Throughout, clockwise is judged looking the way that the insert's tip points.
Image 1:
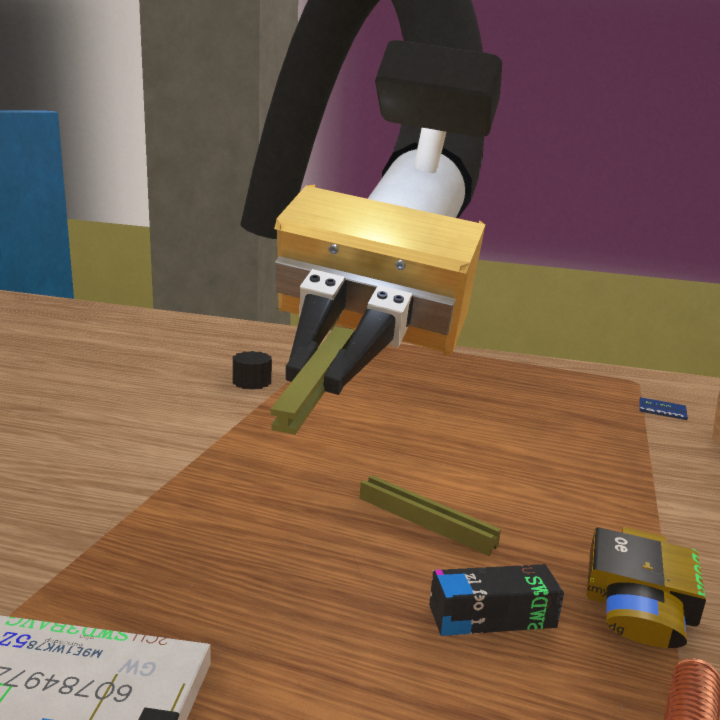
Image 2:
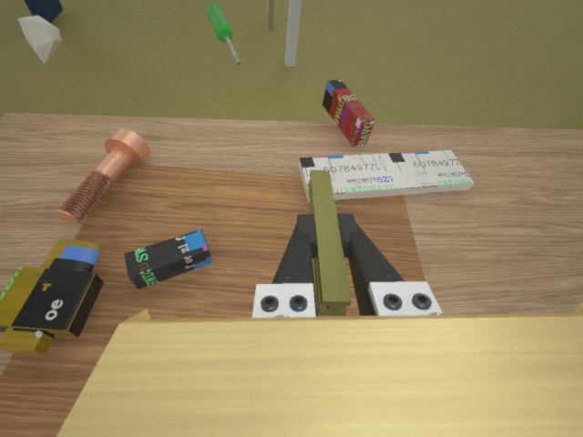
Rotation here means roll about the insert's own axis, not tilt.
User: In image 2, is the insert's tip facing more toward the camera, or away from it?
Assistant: away
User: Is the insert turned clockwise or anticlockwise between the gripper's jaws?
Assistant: clockwise
